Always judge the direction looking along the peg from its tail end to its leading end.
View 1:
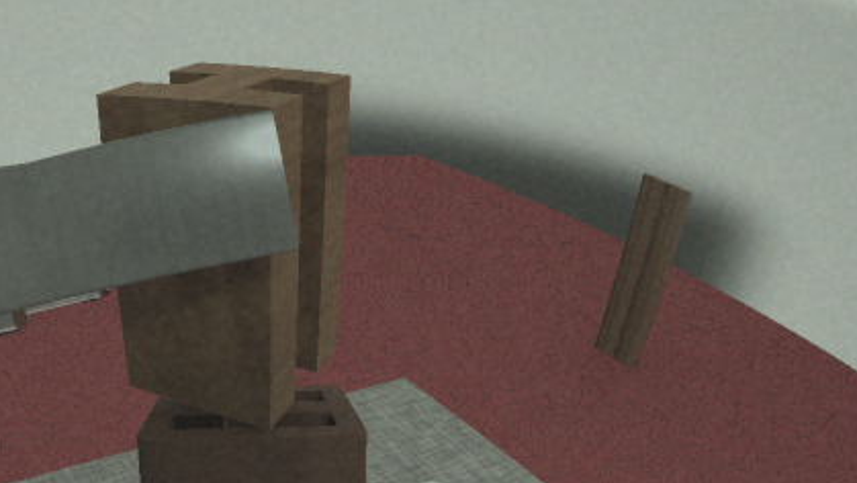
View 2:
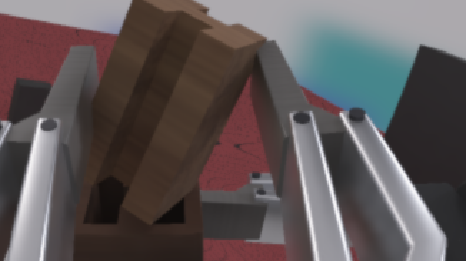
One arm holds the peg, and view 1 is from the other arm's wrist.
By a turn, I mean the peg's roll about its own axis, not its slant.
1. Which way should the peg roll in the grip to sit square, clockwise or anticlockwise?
anticlockwise

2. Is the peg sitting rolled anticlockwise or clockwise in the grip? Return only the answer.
clockwise
